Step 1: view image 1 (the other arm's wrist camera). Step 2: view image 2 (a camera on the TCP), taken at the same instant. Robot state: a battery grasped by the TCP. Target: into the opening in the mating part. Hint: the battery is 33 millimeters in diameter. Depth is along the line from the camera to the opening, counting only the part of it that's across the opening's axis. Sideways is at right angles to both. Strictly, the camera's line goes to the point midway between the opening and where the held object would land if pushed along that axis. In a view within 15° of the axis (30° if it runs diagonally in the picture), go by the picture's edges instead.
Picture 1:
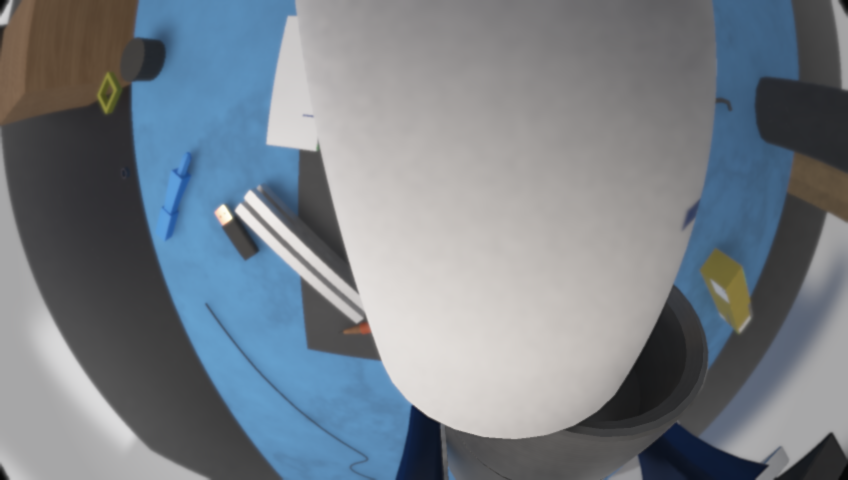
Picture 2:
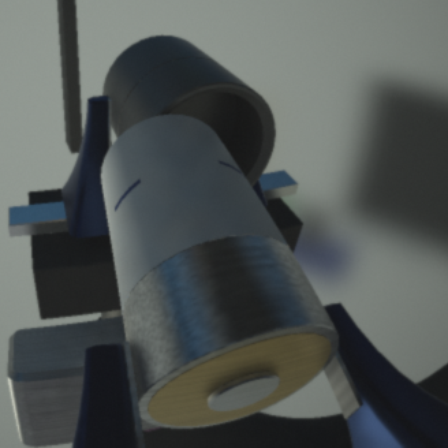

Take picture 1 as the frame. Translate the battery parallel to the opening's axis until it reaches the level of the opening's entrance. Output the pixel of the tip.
(507, 324)

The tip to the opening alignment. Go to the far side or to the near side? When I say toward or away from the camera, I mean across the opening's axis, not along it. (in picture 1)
far side

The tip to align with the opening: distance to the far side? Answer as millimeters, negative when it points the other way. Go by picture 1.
8.9

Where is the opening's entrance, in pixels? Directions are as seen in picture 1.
(591, 305)

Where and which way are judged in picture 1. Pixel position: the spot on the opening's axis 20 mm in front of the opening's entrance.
(630, 172)

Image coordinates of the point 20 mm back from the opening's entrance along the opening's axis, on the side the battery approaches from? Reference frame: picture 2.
(243, 200)

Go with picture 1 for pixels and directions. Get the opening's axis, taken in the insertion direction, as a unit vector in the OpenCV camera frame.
[0.03, 0.87, 0.49]

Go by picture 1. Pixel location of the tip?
(508, 316)

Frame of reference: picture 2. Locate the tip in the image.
(164, 170)

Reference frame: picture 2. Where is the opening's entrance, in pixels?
(210, 156)

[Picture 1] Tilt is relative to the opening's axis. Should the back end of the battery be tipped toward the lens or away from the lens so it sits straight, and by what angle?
Away from the lens, 3°

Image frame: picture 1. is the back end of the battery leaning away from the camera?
no

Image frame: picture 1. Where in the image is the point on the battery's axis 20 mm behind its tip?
(515, 158)

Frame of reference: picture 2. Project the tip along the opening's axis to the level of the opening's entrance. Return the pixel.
(162, 167)

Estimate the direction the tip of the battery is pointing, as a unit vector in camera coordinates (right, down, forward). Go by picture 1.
[0.12, 0.86, 0.50]

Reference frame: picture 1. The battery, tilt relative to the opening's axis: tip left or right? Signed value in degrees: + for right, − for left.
4

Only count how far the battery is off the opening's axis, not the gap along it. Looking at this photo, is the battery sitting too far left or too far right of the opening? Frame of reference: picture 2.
It's sitting too far left.

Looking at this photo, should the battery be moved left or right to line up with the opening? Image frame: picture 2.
It should be moved right.
